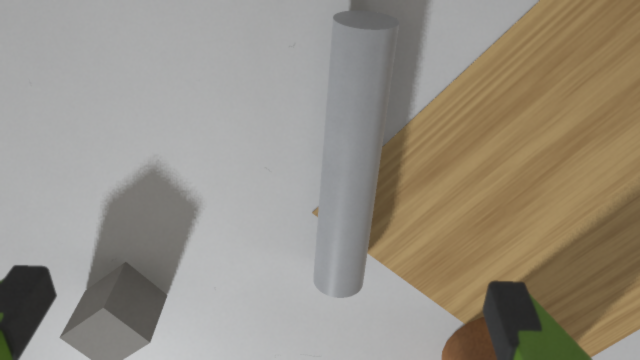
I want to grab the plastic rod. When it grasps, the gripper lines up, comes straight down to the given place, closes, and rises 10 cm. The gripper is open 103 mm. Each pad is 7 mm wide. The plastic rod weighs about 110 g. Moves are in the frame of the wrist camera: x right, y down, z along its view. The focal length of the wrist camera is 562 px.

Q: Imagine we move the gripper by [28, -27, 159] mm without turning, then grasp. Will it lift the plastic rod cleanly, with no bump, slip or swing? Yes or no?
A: No

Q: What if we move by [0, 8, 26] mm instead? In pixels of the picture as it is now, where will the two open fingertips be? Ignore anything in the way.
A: [98, 292] and [459, 304]

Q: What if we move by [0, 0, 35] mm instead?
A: [110, 260] and [451, 271]
